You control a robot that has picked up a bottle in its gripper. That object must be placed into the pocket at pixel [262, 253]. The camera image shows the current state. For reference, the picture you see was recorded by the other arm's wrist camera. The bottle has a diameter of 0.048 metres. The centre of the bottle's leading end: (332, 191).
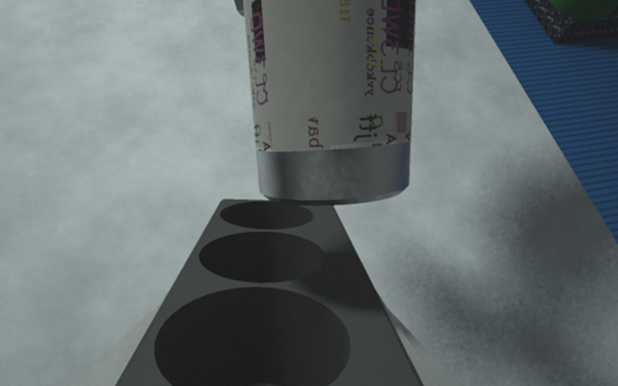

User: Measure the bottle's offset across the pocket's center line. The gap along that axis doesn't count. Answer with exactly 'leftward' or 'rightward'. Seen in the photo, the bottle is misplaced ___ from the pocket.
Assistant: rightward
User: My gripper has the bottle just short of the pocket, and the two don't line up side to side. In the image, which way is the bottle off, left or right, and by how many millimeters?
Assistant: Right, 24 mm
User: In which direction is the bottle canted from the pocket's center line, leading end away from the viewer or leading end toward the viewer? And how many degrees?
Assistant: 4.0° toward
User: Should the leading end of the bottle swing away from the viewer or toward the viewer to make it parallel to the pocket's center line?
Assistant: Away
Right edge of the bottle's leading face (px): (399, 187)
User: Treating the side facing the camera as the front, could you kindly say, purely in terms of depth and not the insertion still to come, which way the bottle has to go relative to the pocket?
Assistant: Toward the back
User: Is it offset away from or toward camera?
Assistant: Toward
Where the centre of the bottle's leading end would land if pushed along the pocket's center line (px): (325, 275)
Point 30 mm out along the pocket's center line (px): (263, 180)
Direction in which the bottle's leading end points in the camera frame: [0.07, 0.96, 0.29]
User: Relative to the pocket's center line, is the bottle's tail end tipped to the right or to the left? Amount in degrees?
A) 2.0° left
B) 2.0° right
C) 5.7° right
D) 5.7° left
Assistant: D
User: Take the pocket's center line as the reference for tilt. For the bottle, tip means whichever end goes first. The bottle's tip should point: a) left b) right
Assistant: a
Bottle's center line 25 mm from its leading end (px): (330, 111)
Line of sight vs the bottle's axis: 80.0°
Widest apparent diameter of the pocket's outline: 127 px
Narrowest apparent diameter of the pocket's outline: 51 px
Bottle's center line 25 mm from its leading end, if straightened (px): (338, 111)
